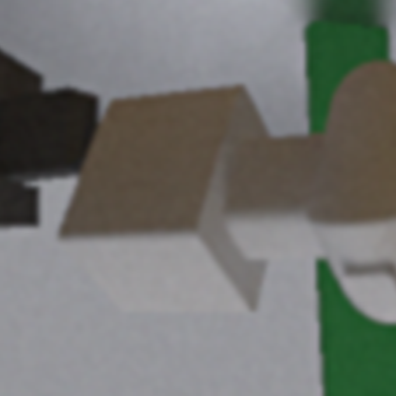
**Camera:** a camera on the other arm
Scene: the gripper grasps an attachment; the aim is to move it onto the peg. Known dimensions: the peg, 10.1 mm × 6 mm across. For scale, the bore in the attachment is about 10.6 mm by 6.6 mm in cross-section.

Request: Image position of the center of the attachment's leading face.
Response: (116, 205)
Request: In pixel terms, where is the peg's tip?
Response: (92, 129)
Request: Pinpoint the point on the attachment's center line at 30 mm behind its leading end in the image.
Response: (350, 194)
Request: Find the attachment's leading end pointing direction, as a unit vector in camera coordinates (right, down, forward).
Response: [-0.95, 0.00, 0.30]
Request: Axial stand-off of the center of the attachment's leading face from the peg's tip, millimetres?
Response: 1 mm
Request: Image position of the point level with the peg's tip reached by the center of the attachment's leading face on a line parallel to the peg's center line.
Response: (110, 206)
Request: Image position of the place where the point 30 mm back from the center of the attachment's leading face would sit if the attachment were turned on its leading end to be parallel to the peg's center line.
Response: (344, 189)
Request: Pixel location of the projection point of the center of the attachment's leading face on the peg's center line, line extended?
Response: (97, 128)
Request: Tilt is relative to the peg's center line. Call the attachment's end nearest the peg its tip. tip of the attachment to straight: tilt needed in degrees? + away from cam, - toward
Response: +3°
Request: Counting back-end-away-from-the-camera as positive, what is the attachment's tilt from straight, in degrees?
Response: 3 degrees
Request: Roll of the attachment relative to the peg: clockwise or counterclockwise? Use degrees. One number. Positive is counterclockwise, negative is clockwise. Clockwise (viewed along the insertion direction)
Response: -31
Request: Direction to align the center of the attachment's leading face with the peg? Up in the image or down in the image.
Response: Up
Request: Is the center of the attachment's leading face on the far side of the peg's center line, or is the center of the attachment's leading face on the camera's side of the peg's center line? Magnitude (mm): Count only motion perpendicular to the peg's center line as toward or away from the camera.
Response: Far side, 2 mm
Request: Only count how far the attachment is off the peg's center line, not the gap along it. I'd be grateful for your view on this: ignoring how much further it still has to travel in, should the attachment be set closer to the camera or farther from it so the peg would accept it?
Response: closer
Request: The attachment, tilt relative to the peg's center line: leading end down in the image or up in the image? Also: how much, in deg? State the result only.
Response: Up, 1°
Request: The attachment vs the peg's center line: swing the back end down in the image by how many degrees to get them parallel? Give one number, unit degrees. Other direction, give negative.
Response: -1
